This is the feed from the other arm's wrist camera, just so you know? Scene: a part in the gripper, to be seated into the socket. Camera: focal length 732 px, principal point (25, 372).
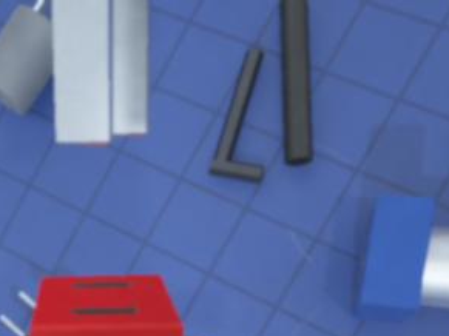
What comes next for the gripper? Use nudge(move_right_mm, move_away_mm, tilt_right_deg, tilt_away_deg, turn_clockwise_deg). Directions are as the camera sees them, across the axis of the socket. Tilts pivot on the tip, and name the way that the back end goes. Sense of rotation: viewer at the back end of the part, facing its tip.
nudge(-0.3, -3.4, 0, 1, -23)
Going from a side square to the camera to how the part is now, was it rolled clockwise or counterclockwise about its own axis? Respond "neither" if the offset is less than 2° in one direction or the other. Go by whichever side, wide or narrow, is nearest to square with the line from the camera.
clockwise
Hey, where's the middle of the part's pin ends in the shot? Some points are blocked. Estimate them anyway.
(105, 139)
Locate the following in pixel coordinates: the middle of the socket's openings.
(103, 296)
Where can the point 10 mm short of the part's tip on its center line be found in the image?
(104, 48)
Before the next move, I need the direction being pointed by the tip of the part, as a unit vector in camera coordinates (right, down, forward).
[0.05, 0.93, 0.36]
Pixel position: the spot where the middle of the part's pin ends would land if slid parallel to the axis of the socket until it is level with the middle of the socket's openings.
(105, 290)
